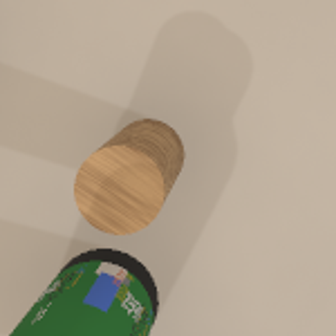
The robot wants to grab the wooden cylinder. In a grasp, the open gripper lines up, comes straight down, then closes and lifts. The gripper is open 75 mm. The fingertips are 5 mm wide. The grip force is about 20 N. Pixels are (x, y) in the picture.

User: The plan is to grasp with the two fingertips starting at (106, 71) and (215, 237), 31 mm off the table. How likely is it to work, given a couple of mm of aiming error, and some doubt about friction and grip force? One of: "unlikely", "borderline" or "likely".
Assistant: borderline
